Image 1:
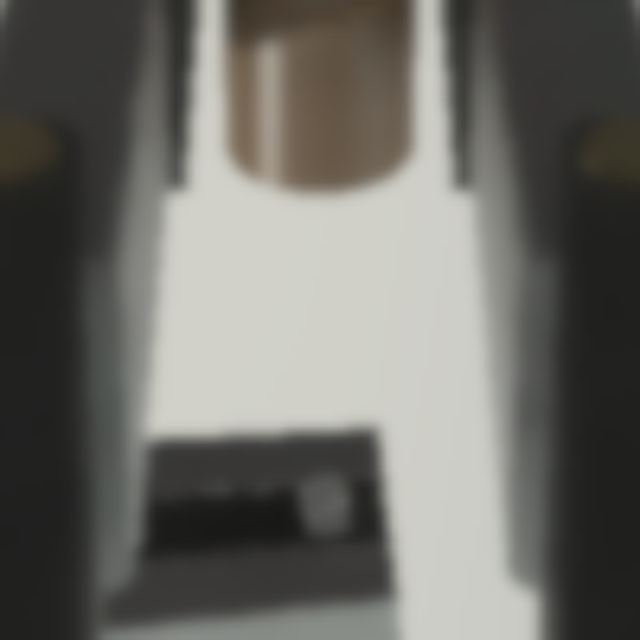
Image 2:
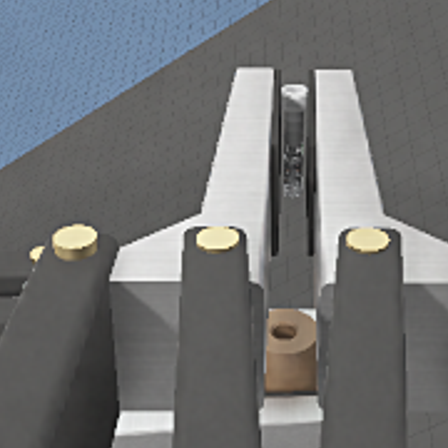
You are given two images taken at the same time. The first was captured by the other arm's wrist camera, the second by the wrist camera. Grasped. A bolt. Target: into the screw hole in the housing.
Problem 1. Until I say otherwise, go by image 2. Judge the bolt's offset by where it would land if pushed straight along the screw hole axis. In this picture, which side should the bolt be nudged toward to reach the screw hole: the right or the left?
It should be nudged toward the left.

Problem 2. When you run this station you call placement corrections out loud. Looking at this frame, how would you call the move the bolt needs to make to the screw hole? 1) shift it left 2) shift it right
1

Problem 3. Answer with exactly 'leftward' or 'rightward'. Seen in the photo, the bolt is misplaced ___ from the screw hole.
rightward

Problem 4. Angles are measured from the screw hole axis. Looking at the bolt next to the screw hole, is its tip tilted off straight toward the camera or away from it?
Its tip is tilted off toward the camera.

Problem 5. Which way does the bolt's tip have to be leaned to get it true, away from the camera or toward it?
Away
